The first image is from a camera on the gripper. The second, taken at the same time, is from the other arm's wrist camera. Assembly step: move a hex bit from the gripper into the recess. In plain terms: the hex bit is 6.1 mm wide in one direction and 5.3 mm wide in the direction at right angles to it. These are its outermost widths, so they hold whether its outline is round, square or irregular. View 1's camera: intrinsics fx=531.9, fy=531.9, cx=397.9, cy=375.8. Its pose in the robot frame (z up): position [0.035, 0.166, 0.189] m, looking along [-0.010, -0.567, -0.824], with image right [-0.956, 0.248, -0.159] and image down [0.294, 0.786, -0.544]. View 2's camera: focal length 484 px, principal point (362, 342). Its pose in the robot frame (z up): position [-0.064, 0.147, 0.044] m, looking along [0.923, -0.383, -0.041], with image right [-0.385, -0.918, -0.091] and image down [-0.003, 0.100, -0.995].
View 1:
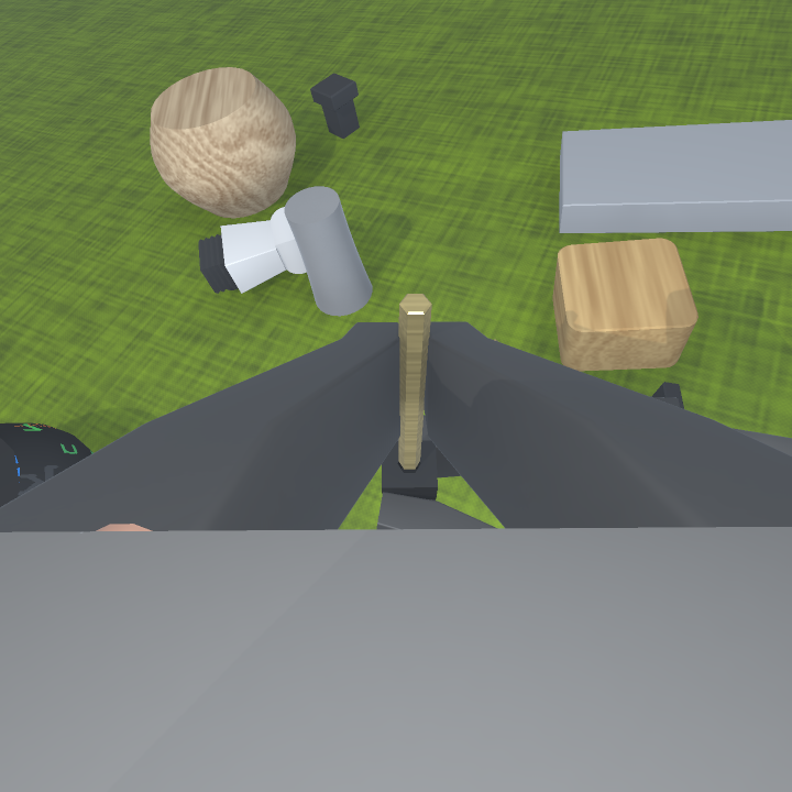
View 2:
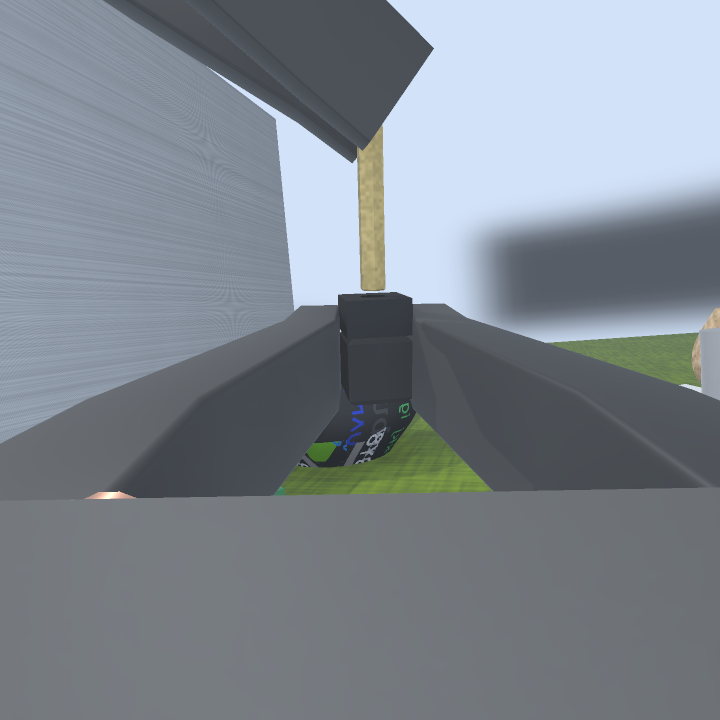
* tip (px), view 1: (409, 461)
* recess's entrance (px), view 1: (409, 463)
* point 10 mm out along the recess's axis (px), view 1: (409, 446)
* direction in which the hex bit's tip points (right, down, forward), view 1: [0.00, 0.59, 0.81]
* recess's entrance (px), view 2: (373, 296)
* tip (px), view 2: (372, 290)
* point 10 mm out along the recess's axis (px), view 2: (372, 252)
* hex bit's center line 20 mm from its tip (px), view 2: (371, 200)
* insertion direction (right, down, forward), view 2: [0.03, 0.98, 0.19]
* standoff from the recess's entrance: 1.4 mm
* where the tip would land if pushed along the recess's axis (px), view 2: (373, 296)
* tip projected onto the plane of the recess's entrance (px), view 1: (409, 463)
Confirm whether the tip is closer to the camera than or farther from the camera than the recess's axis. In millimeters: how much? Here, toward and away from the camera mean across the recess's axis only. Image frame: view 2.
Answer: 0.0 mm
